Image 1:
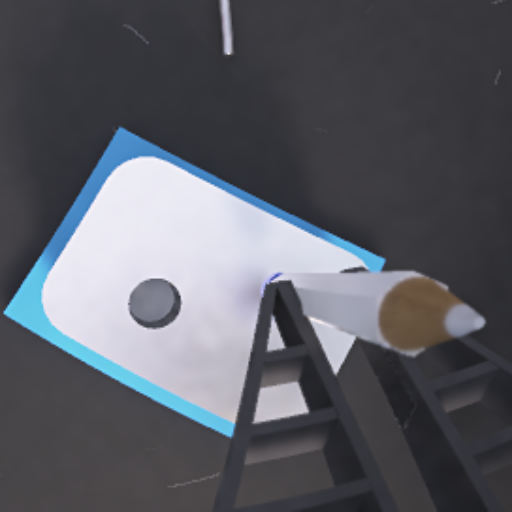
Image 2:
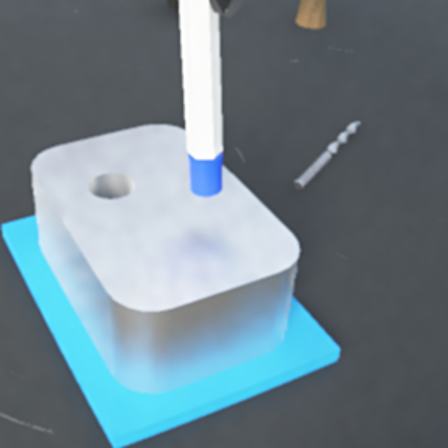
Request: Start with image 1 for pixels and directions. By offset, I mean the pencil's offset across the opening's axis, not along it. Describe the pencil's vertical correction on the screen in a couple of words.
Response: Move it down
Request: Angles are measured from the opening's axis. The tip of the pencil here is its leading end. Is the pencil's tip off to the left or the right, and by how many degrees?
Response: The right, 5°
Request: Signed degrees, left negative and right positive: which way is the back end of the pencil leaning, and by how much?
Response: -5°
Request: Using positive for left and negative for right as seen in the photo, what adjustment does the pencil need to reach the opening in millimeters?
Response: +26 mm
